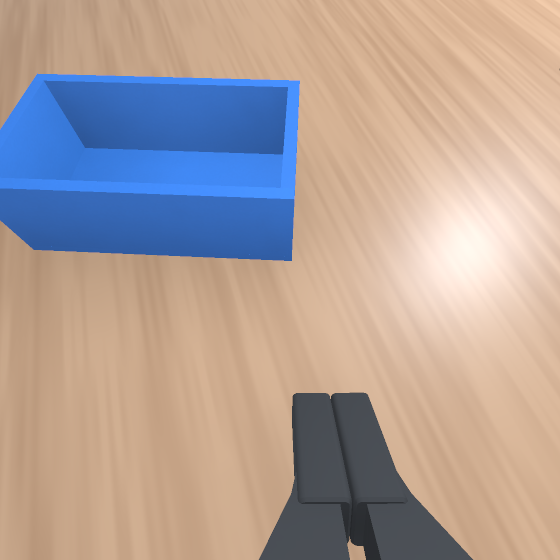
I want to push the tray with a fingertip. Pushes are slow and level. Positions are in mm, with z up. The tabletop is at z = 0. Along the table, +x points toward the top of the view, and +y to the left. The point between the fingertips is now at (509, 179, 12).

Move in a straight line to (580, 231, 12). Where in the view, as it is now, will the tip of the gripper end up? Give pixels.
(168, 198)

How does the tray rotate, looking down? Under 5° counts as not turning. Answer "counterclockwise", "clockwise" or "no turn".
no turn
